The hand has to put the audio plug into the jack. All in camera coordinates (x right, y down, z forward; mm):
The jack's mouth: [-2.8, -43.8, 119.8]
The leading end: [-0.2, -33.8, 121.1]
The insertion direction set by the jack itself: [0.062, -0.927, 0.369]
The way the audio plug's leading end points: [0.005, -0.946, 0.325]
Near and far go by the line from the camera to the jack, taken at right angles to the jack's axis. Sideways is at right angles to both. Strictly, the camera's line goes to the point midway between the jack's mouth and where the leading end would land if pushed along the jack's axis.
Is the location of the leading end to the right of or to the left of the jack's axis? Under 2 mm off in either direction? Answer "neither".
Right

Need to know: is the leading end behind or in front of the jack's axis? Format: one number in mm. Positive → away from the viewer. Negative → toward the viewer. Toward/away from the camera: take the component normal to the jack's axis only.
4.7

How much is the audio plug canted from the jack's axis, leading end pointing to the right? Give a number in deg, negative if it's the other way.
-3.4

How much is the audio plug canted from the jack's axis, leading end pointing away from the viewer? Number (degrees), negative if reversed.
-2.5
